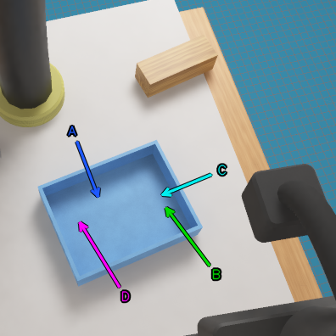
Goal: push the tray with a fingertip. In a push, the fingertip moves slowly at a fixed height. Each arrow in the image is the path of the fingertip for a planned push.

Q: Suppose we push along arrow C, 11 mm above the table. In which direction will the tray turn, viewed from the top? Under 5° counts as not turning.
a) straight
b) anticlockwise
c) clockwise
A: a
